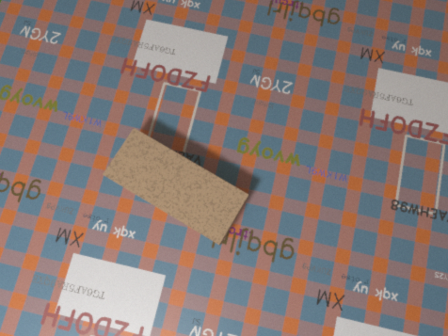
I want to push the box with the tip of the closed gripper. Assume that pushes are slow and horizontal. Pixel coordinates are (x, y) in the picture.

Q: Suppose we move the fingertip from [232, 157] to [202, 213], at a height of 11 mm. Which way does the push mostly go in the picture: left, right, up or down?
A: down

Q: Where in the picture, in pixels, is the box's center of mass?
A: [177, 186]

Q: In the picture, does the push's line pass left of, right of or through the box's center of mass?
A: Right of it

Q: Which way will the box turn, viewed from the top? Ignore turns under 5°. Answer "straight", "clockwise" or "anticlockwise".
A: clockwise
